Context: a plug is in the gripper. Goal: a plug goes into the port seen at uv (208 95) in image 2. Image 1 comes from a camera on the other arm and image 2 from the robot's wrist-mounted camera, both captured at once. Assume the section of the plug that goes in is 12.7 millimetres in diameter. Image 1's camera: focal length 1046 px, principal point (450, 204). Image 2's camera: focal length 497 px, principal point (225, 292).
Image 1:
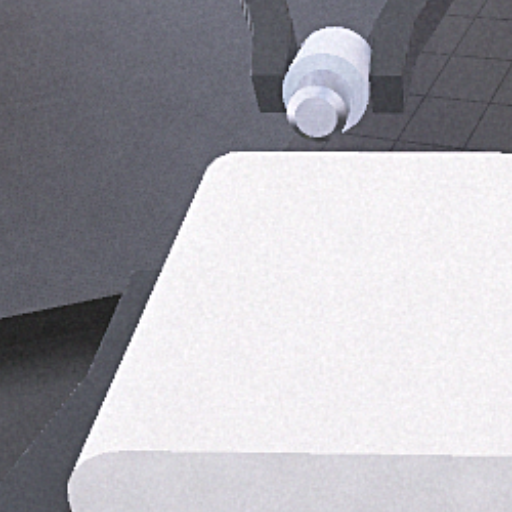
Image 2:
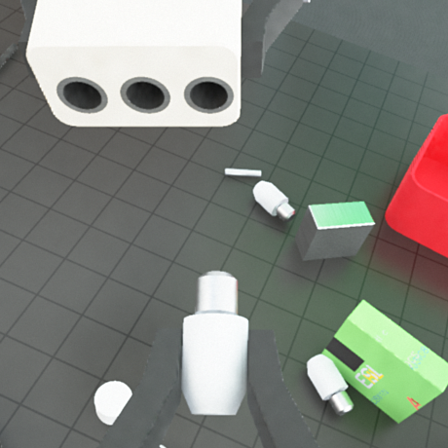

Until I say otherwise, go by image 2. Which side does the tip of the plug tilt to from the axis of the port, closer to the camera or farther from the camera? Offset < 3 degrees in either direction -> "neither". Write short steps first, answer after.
Tip at (217, 275)
30 mm back along its center line: (214, 375)
If it were straight, that would be at (214, 373)
The difference has a component of 2.5 px farther from the camera
At about 0.77 px/mm, that's 2.5 / 0.77 = 3.2 mm
Its rear end leans asin(3.2 / 30) = 6° that way, so its tip points closer to the camera
Final answer: Closer
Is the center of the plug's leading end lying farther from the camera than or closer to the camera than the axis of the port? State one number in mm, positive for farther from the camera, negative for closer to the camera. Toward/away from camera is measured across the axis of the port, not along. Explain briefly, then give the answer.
Image 2: tip at (217, 275), port at (208, 95)
Image 1: tip at (315, 117), port at (283, 269)
Let g be the gap along the axis, d the offset away from image 2's camera, and s the offset to the right in image 2
s ≈ 4.6 mm
In image 2 it looks 50.6 mm out along the axis: 0.73 g + 0.69 d - 0.01 s = 50.6
In image 1 it looks 32.2 mm out along the axis: 0.6 g - 0.74 d - 0.29 s = 32.2
Solving: g = 63.5 mm, d = 6.2 mm
Final answer: 6.2
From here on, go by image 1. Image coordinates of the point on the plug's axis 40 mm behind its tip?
(339, 57)
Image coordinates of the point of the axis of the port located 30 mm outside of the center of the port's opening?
(310, 170)
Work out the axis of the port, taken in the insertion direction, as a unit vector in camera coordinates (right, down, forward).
[-0.03, 0.53, -0.85]
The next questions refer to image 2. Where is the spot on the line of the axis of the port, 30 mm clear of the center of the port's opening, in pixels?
(205, 170)
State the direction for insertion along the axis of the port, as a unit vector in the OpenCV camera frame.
[0.02, -0.93, 0.37]
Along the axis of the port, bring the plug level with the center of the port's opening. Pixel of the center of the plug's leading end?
(221, 110)
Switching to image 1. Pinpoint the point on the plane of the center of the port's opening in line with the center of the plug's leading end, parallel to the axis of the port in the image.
(261, 304)
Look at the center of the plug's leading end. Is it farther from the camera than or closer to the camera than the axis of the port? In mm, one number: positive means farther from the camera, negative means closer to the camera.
7.7
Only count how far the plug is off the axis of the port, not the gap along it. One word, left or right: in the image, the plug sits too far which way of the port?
left
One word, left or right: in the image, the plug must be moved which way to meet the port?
right
